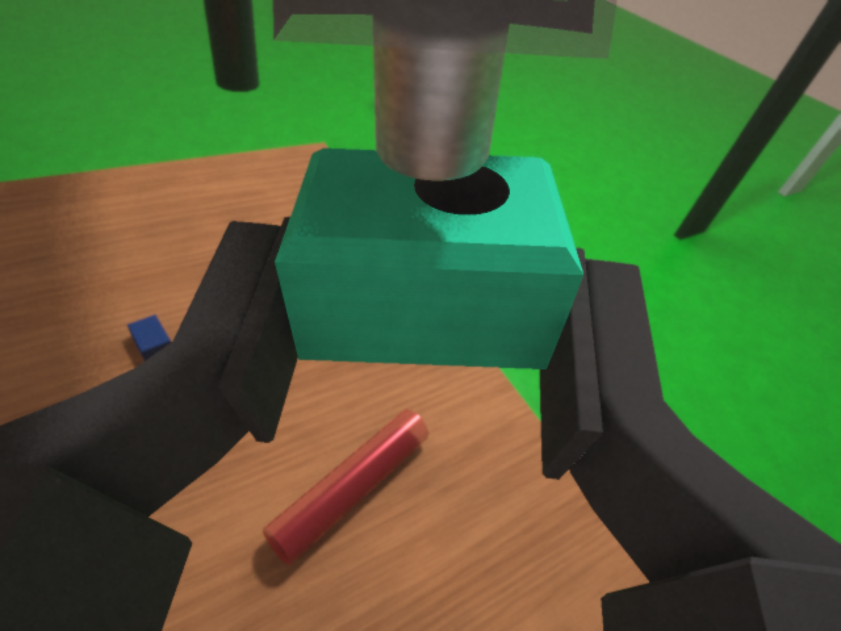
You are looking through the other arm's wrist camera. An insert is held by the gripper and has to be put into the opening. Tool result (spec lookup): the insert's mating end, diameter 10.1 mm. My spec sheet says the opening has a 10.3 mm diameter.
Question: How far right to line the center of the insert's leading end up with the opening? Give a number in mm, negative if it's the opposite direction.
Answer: 3.2
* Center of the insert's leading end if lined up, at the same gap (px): (468, 125)
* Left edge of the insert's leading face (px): (379, 147)
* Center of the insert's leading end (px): (432, 152)
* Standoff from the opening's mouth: 6.8 mm
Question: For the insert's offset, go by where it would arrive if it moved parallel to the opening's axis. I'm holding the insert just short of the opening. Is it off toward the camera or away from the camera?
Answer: It's off toward the camera.
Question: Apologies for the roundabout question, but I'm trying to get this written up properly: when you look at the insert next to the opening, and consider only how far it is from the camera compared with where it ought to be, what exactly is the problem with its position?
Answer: It's too close to the camera
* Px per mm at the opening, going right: 9.3
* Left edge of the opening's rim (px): (414, 182)
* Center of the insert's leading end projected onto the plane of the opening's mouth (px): (428, 215)
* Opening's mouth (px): (461, 186)
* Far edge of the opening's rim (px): (463, 162)
